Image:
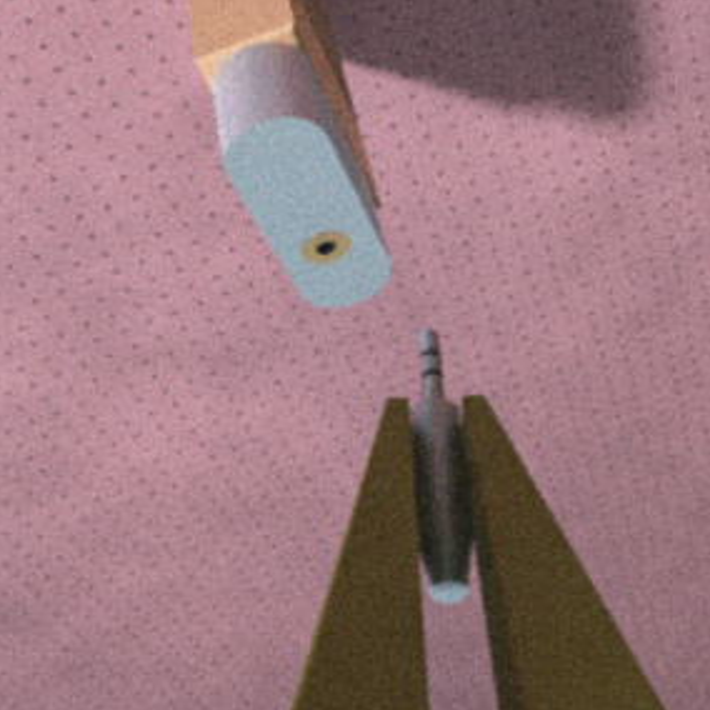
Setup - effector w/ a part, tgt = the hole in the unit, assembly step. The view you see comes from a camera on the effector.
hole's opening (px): x=326, y=247
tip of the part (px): x=428, y=332
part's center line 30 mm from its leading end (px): x=443, y=527
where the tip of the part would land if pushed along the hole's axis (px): x=394, y=218
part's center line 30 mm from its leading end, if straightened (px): x=488, y=533
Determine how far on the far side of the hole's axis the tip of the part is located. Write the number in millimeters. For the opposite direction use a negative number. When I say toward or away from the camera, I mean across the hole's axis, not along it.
-2.7
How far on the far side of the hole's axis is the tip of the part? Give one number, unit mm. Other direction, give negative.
-2.7
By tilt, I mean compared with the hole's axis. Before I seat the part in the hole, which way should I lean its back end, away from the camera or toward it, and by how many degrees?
Away from the camera, by 8 degrees.
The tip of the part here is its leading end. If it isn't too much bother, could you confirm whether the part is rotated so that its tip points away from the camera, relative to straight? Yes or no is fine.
Yes
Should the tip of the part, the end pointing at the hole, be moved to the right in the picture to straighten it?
No
